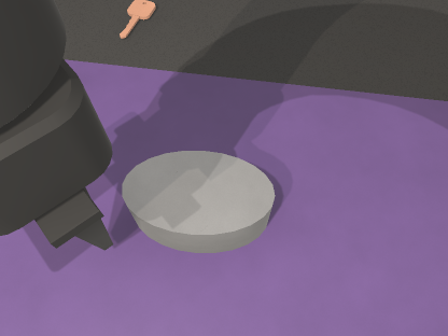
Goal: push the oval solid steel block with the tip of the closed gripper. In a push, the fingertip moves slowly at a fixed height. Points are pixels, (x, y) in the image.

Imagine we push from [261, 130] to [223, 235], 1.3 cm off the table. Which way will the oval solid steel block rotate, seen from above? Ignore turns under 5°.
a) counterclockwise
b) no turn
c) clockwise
c
